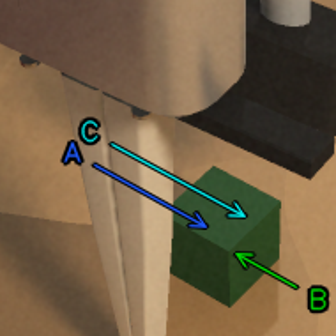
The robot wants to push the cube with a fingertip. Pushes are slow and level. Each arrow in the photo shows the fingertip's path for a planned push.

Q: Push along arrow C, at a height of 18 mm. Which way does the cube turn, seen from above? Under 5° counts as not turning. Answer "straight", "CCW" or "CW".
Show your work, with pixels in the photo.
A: The push goes from (111, 144) to (244, 216).
In the photo, it goes mostly right.
The center of mass is at (221, 236). Projected to the push's height, it's at (221, 228).
The push's line passes above the center of mass.
Pushing right, above the center of mass, turns it clockwise.
Answer: CW
